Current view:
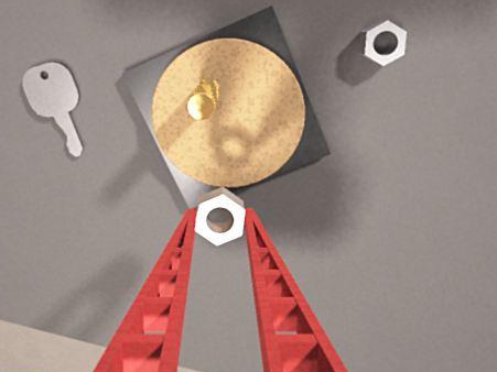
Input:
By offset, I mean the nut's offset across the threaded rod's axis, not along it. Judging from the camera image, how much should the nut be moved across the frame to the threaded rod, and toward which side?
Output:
13 mm toward the left
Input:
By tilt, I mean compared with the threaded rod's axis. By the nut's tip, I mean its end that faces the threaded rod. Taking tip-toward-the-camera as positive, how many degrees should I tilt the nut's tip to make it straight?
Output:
5 degrees
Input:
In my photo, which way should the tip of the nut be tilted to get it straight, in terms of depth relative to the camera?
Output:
Toward the camera
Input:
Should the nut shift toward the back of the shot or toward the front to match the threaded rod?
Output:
Toward the front
